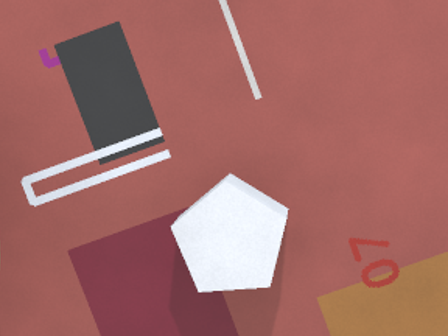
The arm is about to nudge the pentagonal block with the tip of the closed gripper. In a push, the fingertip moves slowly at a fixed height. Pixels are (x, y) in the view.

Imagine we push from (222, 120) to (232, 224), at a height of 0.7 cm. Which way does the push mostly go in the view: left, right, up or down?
down

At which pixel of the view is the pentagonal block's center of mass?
(232, 235)

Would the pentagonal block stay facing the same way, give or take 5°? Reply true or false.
true
